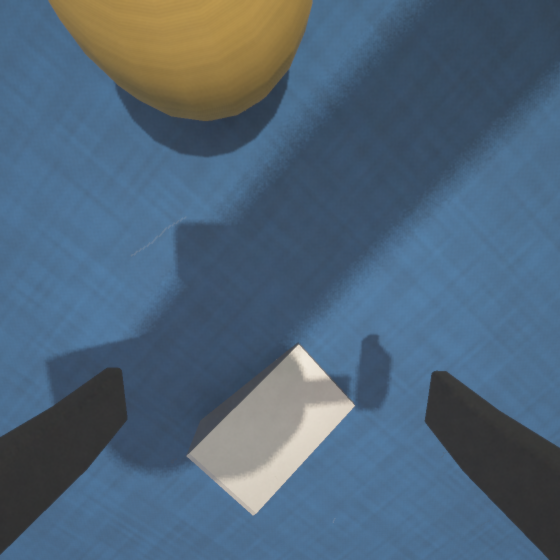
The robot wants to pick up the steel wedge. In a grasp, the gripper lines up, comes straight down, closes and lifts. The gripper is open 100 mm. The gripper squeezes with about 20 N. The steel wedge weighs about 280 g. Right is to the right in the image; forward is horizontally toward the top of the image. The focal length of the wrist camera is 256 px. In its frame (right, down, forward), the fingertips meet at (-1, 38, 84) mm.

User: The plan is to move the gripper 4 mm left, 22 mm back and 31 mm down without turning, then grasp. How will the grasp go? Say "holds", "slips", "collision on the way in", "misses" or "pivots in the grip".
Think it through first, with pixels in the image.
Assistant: Open fingertips: (161, 395) and (376, 397)
Their height above the table: 11 mm
Way in: clear.
The fingers overlap it by 6 mm from their tips.
They meet a corner or a slope.
That's too steep for friction to hold.
Answer: slips
